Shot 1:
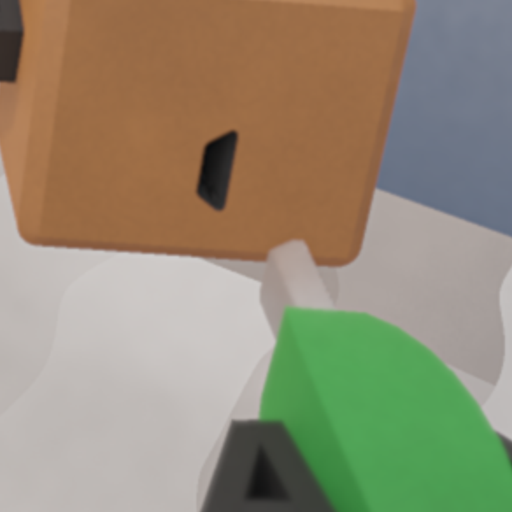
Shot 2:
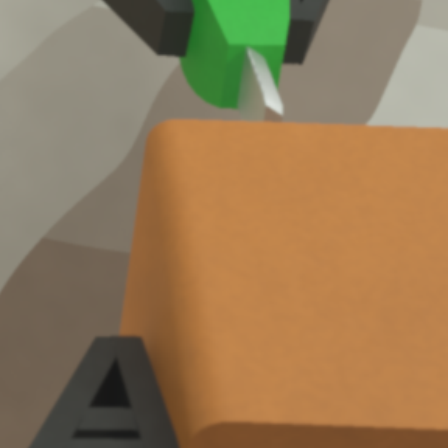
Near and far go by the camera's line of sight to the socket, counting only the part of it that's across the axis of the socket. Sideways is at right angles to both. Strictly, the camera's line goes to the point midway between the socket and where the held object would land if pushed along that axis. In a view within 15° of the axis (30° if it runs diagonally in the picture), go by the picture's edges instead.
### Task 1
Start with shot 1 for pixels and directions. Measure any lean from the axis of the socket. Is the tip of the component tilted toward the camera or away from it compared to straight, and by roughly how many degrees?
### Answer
Toward the camera, 5°
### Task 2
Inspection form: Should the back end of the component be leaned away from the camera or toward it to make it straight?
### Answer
The back end should be leaned 5° toward the camera.
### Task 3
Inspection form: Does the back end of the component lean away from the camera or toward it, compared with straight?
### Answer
The back end leans 5° away from the camera.
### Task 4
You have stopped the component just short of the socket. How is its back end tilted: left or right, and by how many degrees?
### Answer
Left, 4°
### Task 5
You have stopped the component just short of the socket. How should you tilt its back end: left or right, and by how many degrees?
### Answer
Right, 4°
